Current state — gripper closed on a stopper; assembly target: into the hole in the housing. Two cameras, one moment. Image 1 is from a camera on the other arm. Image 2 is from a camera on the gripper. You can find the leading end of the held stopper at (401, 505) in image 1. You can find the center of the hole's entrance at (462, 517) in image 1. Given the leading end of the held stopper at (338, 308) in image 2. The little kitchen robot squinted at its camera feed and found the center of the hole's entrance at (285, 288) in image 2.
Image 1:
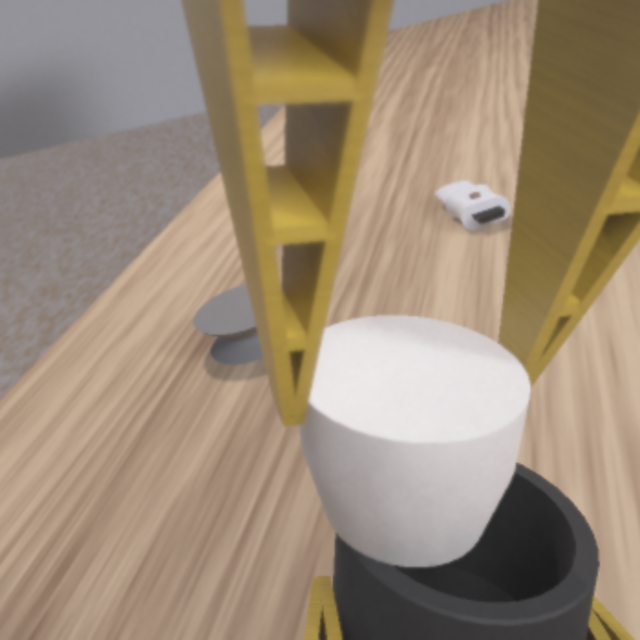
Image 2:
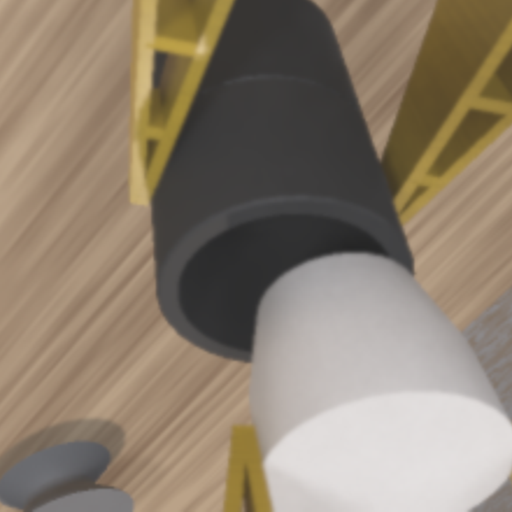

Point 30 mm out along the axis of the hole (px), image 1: (481, 347)
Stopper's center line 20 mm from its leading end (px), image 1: (406, 398)
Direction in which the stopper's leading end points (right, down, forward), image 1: [0.04, 0.95, 0.32]
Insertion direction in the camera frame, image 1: [0.00, 0.95, 0.30]
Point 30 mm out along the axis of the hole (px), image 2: (325, 490)
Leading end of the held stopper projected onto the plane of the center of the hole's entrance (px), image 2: (337, 304)
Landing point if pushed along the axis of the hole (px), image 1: (401, 508)

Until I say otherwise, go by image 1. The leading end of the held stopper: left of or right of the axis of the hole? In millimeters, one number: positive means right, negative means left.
-9.3

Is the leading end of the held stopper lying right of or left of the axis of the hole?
Left

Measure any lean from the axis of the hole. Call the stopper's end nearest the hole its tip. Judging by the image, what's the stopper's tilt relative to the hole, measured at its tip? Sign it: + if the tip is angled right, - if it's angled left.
1.7°

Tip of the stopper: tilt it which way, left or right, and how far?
1.7° to the left

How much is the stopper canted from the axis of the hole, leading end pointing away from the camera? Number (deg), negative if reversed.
+2.1
